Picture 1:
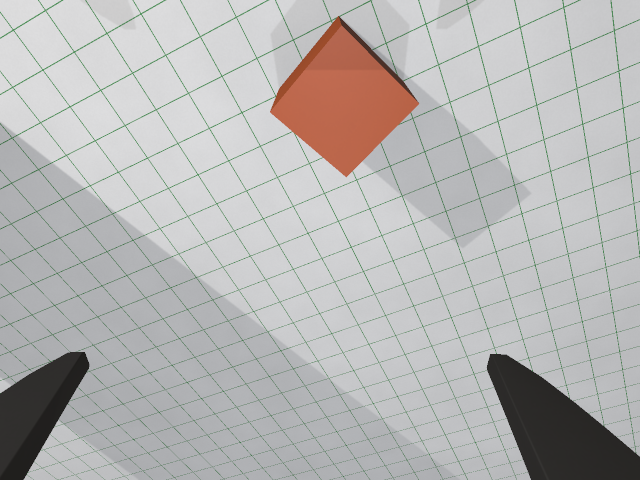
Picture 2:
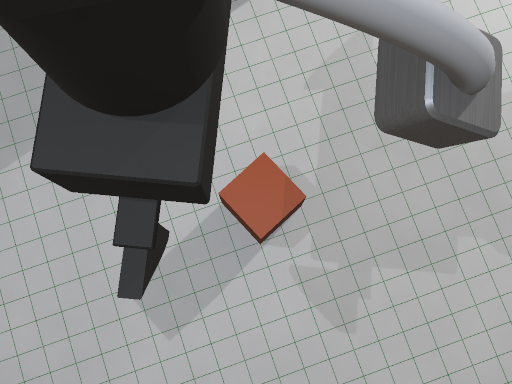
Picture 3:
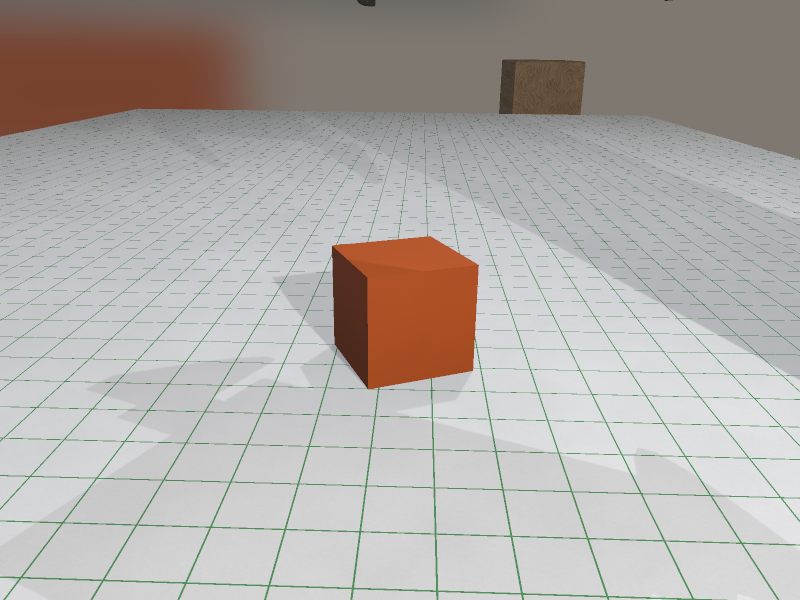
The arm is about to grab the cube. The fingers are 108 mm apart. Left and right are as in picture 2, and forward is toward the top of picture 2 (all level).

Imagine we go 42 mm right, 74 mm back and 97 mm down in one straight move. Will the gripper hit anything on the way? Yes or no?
Yes
